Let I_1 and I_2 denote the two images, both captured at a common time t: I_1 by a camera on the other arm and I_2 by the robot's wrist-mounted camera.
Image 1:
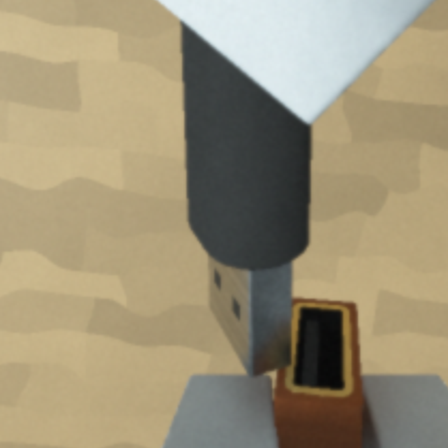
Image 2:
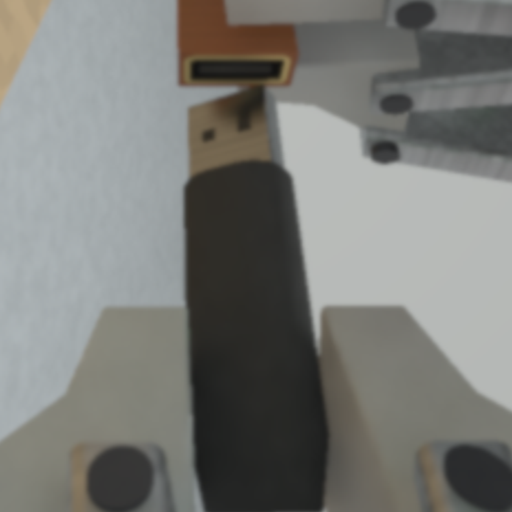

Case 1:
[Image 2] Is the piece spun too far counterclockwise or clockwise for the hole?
Counterclockwise

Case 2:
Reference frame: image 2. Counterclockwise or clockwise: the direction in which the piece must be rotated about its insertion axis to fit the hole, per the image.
clockwise

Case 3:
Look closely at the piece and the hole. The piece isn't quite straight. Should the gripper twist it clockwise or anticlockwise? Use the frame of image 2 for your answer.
clockwise

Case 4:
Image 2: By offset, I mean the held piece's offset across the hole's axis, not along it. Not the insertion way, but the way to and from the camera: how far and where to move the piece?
7.5 mm closer to the camera

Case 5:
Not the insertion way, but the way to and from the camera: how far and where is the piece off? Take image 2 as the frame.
7.5 mm too far from the camera

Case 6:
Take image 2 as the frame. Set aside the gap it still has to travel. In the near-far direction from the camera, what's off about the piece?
It's too far from the camera.

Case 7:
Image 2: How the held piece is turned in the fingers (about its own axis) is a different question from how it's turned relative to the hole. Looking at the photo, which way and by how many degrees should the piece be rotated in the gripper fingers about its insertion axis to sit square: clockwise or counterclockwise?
clockwise, 30.7°

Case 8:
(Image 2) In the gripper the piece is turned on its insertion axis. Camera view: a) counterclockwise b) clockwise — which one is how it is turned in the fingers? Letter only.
a

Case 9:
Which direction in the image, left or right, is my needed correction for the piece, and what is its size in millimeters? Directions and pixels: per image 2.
Right, 1.1 mm
